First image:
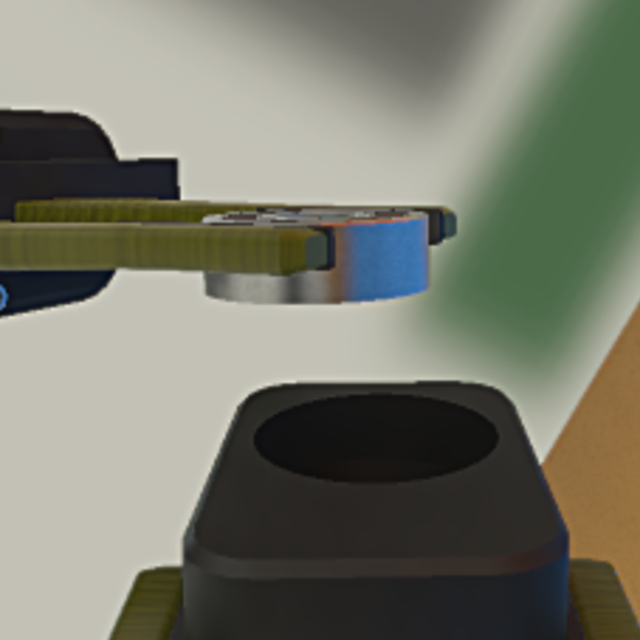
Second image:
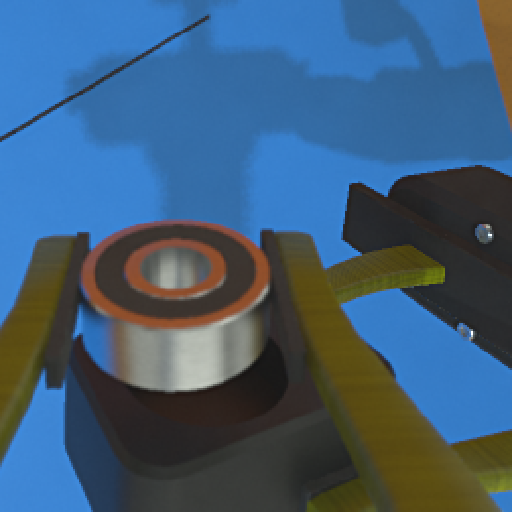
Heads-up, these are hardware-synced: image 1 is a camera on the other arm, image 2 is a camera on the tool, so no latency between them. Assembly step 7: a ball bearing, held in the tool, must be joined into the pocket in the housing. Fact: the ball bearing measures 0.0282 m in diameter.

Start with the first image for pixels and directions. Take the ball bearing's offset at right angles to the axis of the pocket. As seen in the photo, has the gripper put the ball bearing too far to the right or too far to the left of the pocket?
It has put it too far to the left.
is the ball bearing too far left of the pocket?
yes
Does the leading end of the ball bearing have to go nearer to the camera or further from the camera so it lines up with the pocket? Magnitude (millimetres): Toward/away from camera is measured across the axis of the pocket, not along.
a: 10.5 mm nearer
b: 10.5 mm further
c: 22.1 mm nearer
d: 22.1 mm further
a
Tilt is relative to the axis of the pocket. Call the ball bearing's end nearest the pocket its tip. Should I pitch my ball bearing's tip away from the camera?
Yes.
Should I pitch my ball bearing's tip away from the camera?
Yes.
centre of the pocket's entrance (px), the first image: [376, 433]
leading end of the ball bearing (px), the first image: [318, 287]
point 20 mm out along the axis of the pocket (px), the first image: [375, 269]
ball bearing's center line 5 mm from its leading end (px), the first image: [317, 248]
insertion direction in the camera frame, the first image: [0.00, 0.98, 0.19]
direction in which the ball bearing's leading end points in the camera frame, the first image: [0.01, 0.99, 0.12]
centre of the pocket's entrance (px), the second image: [204, 362]
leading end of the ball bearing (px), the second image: [176, 320]
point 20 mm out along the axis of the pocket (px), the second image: [212, 256]
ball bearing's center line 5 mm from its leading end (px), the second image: [175, 291]
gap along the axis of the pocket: 15.6 mm
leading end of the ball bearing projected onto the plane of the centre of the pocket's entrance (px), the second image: [170, 409]
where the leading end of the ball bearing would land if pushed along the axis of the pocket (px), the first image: [320, 404]
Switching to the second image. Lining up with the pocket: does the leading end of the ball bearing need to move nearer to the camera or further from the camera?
further
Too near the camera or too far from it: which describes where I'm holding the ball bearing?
Too near the camera.
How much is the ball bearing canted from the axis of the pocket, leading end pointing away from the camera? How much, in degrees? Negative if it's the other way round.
+3
